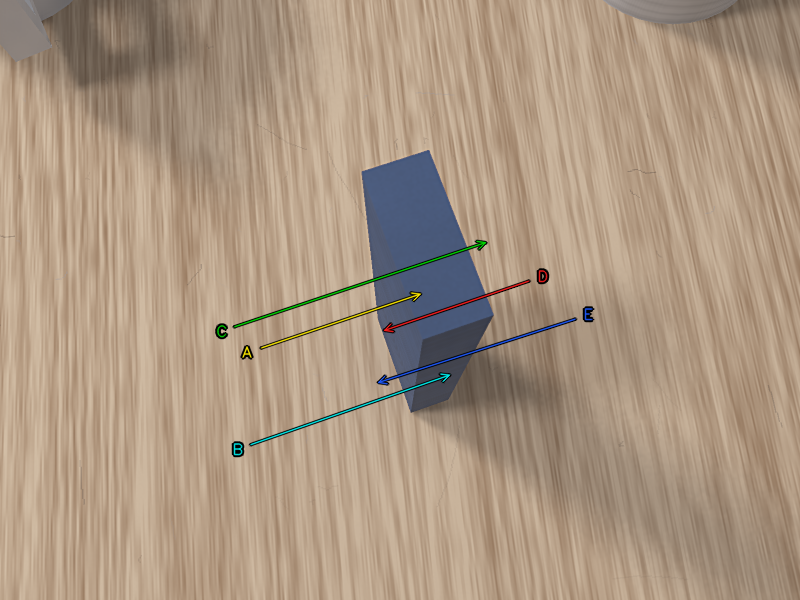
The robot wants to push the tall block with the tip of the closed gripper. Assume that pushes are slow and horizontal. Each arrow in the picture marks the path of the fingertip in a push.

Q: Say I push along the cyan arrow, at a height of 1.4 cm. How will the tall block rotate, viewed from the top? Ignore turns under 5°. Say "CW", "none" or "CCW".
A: CCW
